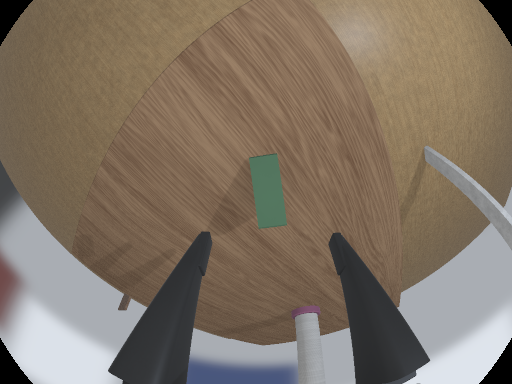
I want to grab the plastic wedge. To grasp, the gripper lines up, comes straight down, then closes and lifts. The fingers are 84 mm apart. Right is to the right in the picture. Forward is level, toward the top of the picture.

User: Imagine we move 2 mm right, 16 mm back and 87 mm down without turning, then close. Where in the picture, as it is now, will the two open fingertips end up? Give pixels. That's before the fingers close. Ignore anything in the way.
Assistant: (231, 188) and (306, 190)

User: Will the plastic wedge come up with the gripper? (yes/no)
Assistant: yes

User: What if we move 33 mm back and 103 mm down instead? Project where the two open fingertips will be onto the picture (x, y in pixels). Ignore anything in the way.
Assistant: (232, 192) and (300, 194)

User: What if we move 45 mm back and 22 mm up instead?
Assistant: (216, 293) and (320, 292)

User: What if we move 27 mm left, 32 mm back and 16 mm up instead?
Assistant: (183, 276) and (290, 282)

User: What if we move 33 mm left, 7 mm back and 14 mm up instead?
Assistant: (165, 255) and (285, 262)
